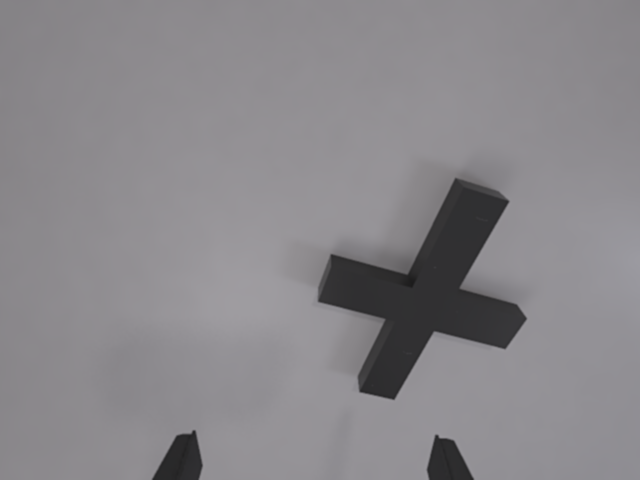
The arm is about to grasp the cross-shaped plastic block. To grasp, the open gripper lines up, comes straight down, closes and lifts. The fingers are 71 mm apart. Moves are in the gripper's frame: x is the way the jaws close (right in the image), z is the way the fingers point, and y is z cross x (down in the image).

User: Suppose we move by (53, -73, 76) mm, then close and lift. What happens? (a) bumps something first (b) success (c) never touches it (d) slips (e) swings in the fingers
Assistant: c
